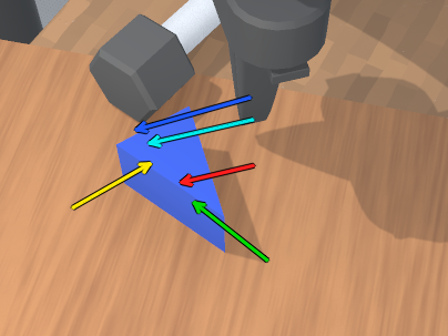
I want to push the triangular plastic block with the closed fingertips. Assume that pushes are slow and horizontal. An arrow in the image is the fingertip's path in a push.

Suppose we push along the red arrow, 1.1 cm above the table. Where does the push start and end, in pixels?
From (253, 165) to (181, 182)

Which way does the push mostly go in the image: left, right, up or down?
left

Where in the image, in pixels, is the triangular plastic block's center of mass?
(177, 174)

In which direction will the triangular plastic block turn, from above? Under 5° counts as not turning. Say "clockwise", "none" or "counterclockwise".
none
